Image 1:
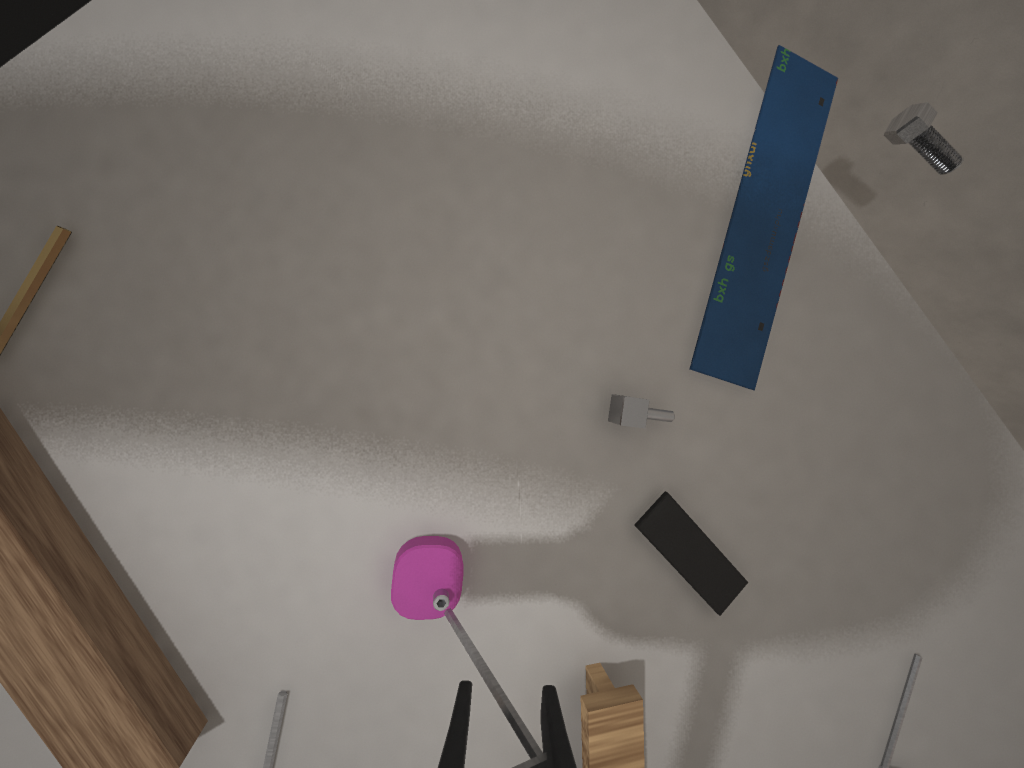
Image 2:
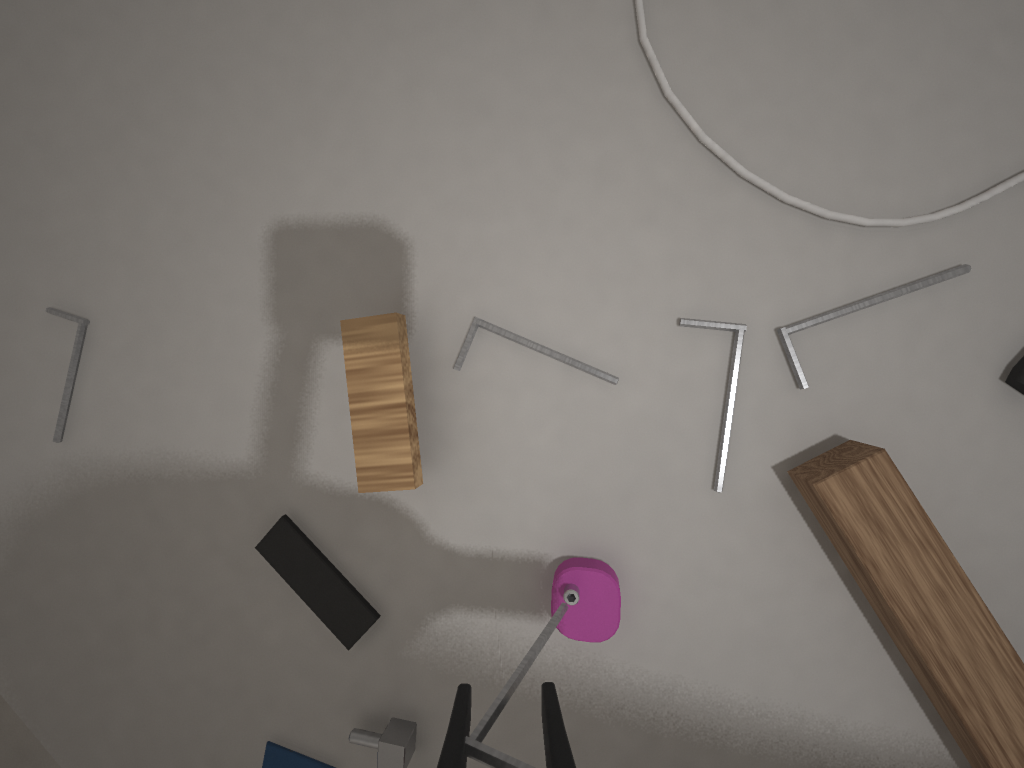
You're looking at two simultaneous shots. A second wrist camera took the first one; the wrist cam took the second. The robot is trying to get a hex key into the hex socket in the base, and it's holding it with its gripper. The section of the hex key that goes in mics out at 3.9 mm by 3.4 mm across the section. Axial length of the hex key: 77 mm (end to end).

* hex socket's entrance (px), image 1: [441, 603]
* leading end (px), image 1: [448, 612]
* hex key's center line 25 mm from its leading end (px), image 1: [470, 648]
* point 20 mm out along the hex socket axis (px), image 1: [443, 631]
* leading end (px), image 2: [564, 606]
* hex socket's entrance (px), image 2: [571, 597]
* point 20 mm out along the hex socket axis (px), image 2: [569, 625]
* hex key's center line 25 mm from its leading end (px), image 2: [542, 640]
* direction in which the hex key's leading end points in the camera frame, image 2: [0.44, -0.01, 0.90]
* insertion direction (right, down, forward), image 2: [0.16, -0.01, 0.99]
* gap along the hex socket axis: 7.0 mm
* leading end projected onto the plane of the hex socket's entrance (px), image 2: [565, 597]
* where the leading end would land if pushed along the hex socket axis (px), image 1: [447, 602]
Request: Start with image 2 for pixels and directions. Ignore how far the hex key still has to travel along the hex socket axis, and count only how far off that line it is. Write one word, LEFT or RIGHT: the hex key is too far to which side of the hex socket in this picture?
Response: LEFT
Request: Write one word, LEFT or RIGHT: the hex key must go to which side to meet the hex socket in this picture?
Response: RIGHT
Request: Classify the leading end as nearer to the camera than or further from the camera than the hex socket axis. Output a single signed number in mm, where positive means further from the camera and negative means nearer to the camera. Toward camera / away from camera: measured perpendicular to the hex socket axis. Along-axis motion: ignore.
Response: 0.3
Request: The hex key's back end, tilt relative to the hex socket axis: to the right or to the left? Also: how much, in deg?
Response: left, 16 degrees
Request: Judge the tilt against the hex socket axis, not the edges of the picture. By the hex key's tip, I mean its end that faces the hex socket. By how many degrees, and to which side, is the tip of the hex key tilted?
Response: 16° to the right
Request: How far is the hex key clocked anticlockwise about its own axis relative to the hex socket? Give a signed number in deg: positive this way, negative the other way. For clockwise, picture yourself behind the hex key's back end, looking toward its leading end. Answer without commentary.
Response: 2
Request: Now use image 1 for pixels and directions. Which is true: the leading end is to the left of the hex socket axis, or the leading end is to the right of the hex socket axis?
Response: right
